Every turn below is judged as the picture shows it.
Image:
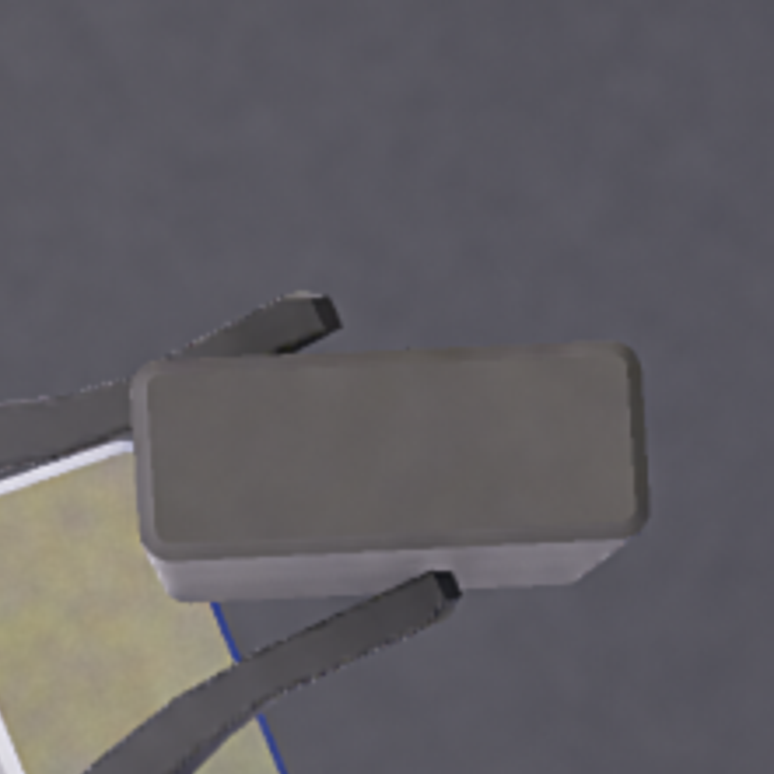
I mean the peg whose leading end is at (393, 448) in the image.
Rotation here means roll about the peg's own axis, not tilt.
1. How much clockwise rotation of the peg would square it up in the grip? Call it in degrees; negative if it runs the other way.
-21

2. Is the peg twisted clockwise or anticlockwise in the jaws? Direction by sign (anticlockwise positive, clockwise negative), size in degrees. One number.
-21
